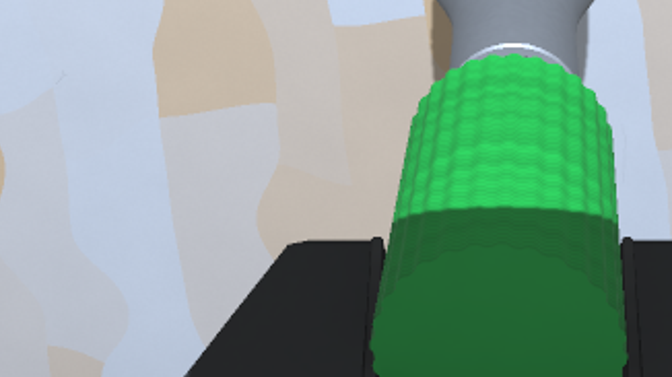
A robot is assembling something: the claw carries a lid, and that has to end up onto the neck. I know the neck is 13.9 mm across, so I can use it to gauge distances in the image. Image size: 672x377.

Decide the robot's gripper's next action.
It's lined up and straight, so push it straight on.
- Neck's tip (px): (513, 104)
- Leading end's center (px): (511, 143)
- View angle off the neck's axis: 31°
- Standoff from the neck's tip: 7.7 mm
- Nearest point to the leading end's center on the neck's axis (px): (513, 146)
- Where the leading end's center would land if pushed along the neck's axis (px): (511, 101)
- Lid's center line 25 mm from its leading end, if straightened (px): (508, 318)
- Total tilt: 2°
